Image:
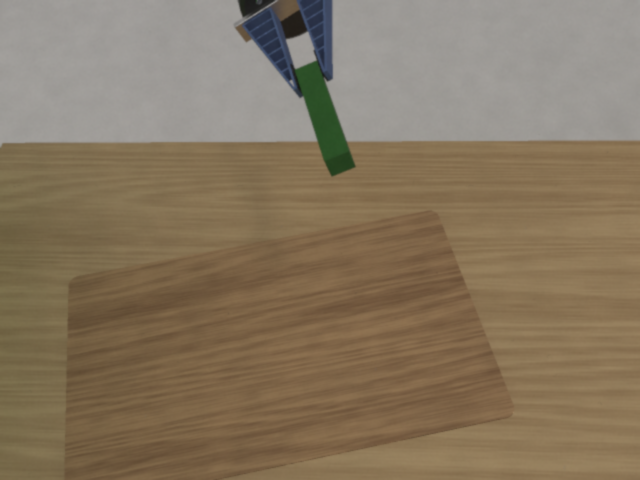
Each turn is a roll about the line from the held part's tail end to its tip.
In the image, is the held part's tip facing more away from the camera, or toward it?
Toward
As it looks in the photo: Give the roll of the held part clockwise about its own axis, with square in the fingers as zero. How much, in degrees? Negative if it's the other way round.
10
